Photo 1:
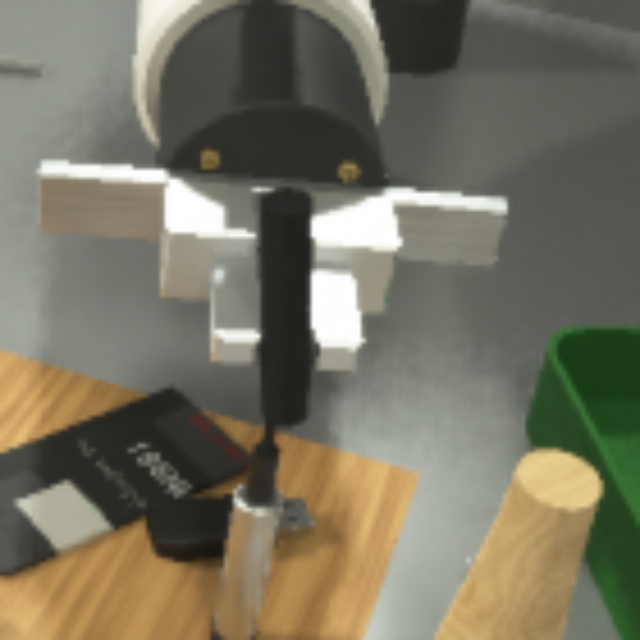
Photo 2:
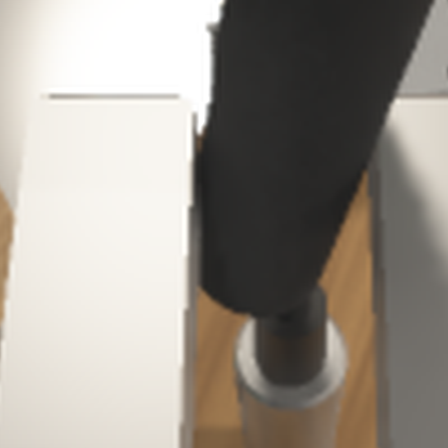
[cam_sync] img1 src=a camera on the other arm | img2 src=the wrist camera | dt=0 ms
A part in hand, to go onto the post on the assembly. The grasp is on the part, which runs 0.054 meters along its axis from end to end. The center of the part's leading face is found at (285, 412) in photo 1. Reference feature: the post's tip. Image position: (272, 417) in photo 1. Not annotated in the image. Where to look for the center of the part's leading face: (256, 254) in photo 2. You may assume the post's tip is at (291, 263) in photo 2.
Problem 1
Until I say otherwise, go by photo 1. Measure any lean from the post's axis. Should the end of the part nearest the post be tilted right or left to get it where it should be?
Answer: left
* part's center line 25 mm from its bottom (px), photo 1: (286, 320)
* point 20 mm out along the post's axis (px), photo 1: (284, 345)
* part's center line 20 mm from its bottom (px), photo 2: (289, 132)
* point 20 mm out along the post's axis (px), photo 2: (292, 146)
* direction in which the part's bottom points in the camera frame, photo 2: [-0.12, 0.50, 0.86]
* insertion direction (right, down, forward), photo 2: [0.00, 0.50, 0.87]
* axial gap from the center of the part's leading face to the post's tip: 1.8 mm
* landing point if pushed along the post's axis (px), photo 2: (257, 262)
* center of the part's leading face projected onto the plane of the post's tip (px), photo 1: (284, 418)

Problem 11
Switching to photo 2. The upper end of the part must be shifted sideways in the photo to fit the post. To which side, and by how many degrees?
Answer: Left, 7°

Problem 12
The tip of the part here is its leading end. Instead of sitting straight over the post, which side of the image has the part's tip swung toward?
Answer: Left
